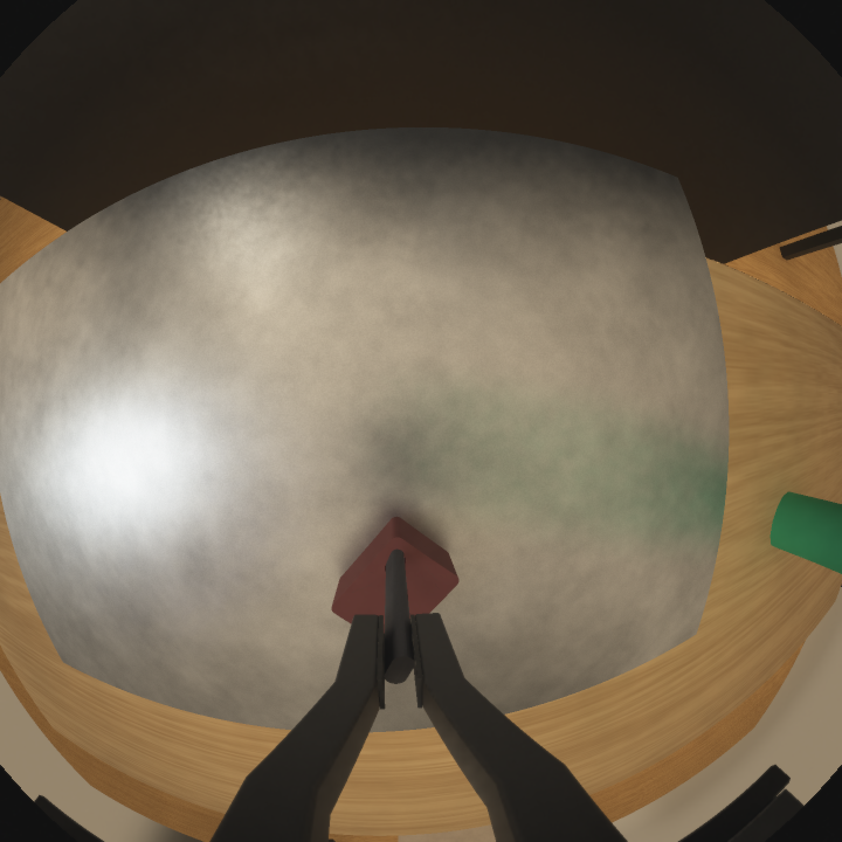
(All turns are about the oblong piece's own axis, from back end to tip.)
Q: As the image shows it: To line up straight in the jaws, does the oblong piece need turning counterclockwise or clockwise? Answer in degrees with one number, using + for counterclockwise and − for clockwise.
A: 23

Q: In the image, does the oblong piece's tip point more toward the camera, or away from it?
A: Away

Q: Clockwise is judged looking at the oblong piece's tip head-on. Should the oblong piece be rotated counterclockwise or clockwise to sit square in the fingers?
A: Clockwise

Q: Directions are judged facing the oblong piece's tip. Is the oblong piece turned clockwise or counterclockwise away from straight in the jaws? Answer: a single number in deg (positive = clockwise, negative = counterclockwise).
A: -23
